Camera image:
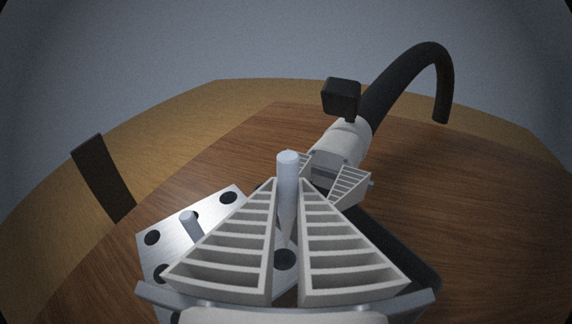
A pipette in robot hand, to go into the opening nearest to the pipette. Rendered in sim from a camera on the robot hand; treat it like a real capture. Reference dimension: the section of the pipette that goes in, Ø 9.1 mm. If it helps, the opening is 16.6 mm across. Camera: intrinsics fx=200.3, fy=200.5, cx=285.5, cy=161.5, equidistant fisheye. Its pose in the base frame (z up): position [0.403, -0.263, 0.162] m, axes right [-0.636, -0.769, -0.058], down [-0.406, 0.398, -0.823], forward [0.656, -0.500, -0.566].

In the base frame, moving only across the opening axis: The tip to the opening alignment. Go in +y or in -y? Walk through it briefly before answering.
Move right ≈ -3.0 mm, along [-0.54, -0.84, 0.00]
Move away from the camera ≈ -8.5 mm, along [0.84, -0.54, 0.00]
y: -3.0 × -0.84 + -8.5 × -0.54 = 7.1 mm
=> +y
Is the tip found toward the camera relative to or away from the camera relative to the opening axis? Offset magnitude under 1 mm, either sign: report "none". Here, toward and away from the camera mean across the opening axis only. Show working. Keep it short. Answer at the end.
Tip at x=286, y=246, opening at x=283, y=259
Gap along the axis ≈ 1.6 mm
Pushed straight in, it lands at x=286, y=247
Its miss has a component of 11.1 px away from the camera
Scale that way ≈ 1.31 px/mm
Offset = 11.1 / 1.31 = 8.5 mm
=> Away
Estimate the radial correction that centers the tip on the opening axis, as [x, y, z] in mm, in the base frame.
[-5.5, 7.1, 0.0]
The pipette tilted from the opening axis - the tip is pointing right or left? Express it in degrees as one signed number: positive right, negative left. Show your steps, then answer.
Tip at x=286, y=246
50 mm back along its center line: x=287, y=190
If it were straight, that would be at x=280, y=190
The difference has a component of 7.4 px right
At about 2.11 px/mm, that's 7.4 / 2.11 = 3.5 mm
Its upper end leans asin(3.5 / 50) = 4° that way, so its tip points left
=> -4
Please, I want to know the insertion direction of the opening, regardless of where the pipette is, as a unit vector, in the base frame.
[0.00, 0.00, -1.00]
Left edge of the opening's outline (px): x=270, y=260
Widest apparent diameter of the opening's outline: 26 px
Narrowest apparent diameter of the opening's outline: 22 px
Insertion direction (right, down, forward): [0.06, 0.82, 0.57]
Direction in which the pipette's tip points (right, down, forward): [-0.01, 0.82, 0.57]
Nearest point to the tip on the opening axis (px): x=282, y=257
